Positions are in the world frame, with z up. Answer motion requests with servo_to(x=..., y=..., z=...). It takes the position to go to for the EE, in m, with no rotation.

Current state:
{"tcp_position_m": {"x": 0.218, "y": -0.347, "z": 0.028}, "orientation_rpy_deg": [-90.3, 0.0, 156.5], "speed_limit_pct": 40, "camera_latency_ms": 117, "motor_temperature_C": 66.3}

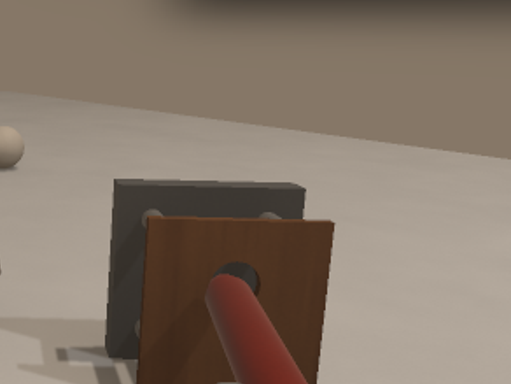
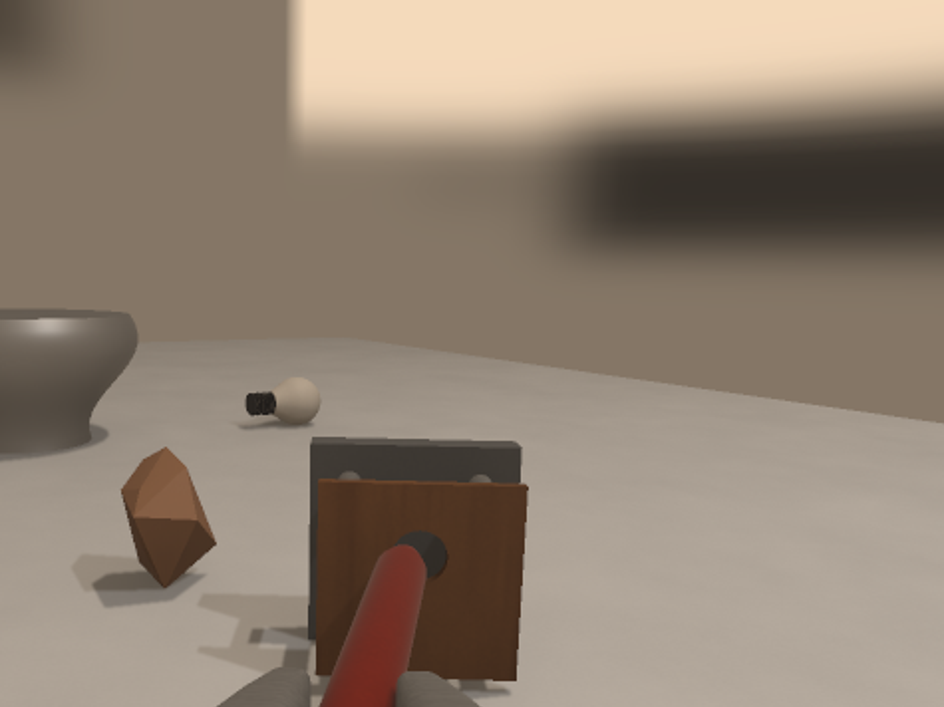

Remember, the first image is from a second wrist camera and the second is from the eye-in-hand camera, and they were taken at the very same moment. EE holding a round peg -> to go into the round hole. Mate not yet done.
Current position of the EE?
{"x": 0.218, "y": -0.347, "z": 0.028}
